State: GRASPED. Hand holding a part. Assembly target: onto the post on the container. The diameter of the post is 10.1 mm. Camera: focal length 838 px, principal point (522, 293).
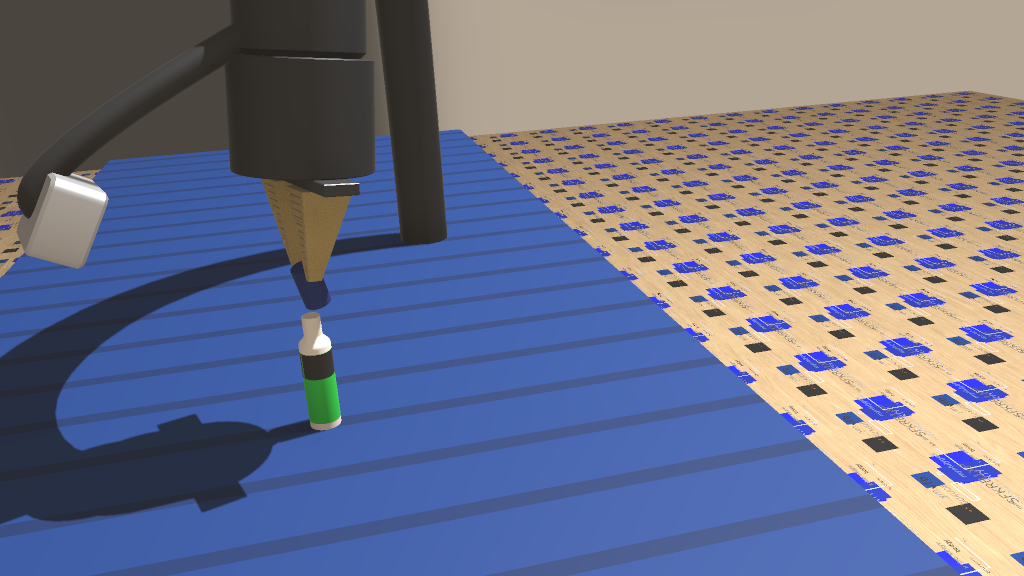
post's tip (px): (310, 315)
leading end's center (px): (318, 302)
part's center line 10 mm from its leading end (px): (312, 287)
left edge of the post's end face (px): (301, 316)
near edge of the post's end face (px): (310, 319)
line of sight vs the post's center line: 68°
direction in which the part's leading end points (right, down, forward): [0.20, 0.81, 0.55]
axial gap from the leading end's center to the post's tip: 8 mm
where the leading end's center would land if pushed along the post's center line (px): (320, 315)
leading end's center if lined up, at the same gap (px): (308, 302)

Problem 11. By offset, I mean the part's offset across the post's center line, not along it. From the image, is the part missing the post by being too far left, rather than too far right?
No

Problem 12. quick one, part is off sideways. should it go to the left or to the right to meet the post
to the left

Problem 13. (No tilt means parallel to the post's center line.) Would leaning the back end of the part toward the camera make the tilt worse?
Yes

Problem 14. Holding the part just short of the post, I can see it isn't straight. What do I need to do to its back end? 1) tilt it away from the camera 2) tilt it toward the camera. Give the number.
1

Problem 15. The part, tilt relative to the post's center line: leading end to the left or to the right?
right
